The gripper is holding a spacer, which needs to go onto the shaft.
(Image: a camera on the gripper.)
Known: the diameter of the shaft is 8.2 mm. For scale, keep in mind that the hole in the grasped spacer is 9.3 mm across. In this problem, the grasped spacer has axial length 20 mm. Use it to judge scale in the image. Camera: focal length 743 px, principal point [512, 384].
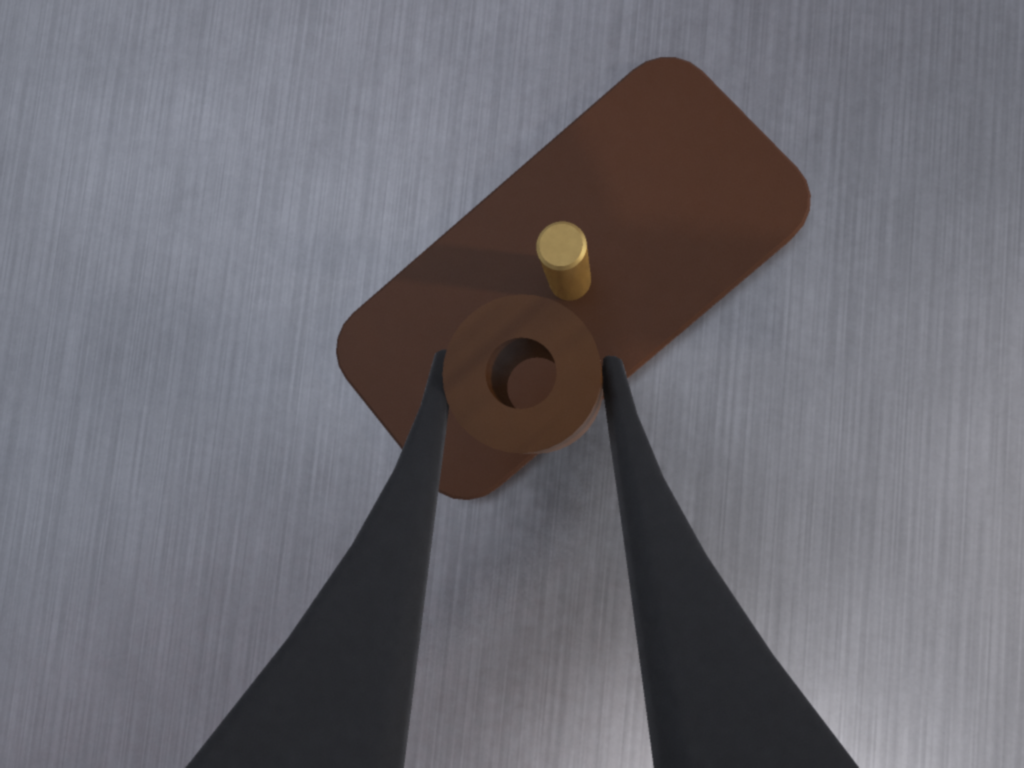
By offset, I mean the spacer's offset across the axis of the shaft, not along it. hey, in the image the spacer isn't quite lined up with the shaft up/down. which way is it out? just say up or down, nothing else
down

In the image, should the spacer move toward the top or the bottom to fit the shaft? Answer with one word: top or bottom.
top

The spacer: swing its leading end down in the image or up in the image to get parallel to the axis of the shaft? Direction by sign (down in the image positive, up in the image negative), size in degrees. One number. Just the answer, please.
0

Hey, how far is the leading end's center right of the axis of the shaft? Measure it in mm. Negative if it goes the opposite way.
-3.8

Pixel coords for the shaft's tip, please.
[561, 244]

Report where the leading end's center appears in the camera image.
[536, 387]

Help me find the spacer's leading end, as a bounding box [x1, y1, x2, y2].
[471, 321, 603, 453]

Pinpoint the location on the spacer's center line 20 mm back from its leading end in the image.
[520, 373]

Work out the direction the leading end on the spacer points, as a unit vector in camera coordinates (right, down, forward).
[0.14, 0.09, 0.99]

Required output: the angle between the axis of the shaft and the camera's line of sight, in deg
17°

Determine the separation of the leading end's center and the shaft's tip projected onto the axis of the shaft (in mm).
2.5 mm

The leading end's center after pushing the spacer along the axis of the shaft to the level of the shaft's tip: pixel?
[538, 388]

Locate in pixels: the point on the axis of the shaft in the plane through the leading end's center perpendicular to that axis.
[560, 240]

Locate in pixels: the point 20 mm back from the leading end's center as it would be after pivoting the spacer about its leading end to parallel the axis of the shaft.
[520, 373]
